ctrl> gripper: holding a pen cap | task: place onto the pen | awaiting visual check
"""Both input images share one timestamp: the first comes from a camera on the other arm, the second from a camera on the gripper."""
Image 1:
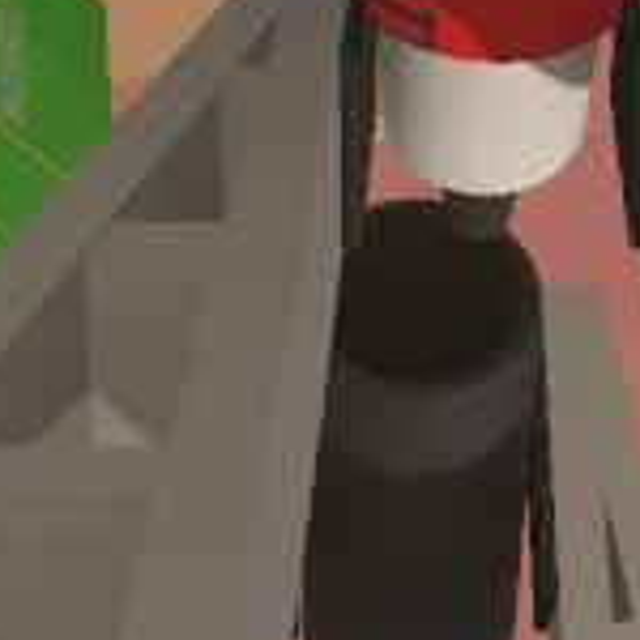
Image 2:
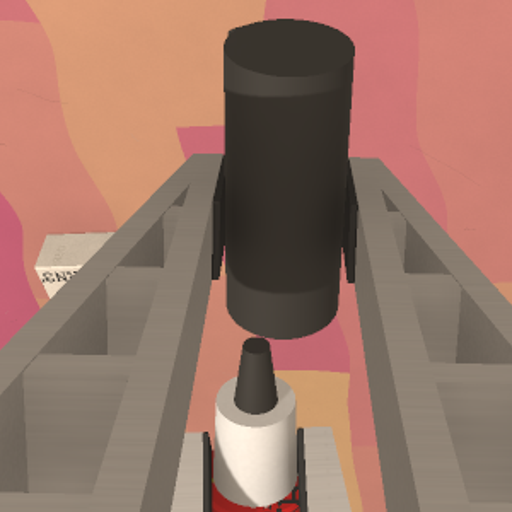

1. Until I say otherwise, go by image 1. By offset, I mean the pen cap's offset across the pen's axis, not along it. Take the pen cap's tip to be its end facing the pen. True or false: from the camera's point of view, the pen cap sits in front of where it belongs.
True

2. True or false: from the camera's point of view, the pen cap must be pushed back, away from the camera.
True

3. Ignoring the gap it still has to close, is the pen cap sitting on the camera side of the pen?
Yes

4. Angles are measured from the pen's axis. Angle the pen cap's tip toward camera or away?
toward

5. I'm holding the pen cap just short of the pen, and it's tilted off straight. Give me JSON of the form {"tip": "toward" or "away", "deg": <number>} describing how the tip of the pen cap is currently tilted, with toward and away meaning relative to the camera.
{"tip": "away", "deg": 3}

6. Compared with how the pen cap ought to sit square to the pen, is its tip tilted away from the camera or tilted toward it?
Away from the camera

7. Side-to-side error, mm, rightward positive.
-4 mm

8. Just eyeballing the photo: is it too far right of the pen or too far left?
It's too far left.

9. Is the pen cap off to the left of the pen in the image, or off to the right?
It's off to the left.
